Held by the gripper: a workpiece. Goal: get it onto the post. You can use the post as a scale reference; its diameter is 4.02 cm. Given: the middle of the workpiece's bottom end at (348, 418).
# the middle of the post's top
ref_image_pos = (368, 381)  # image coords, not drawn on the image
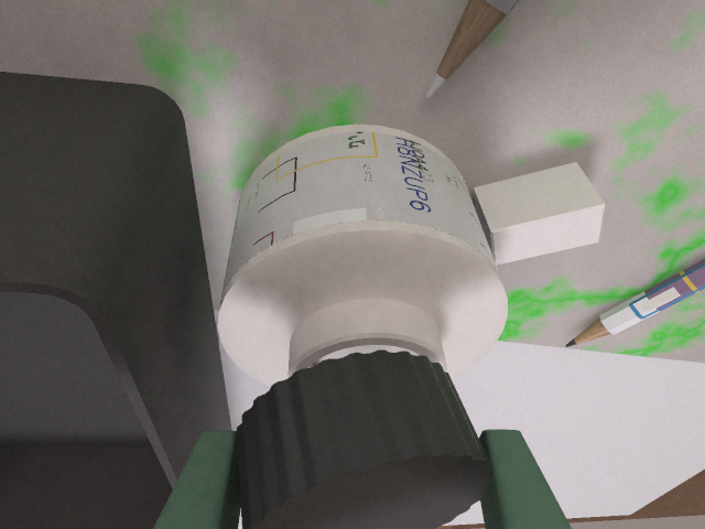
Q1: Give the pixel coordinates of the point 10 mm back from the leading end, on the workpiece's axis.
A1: (360, 465)

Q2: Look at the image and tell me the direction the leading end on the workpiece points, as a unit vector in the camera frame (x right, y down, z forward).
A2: [-0.24, -0.67, 0.71]

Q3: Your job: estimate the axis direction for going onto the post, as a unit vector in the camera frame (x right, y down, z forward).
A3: [-0.06, -0.73, 0.69]

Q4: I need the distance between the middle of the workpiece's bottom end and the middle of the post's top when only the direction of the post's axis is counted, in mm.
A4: 15.4

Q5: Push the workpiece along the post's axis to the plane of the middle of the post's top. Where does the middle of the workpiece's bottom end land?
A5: (345, 354)

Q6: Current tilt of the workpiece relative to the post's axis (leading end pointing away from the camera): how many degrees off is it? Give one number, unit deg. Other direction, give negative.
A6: +3

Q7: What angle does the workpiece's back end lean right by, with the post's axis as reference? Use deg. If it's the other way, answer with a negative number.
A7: +11

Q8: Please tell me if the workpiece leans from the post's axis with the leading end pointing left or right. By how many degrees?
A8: 11 degrees left

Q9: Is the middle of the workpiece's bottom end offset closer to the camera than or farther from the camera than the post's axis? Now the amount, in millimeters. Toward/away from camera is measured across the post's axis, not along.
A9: 13.1 mm closer
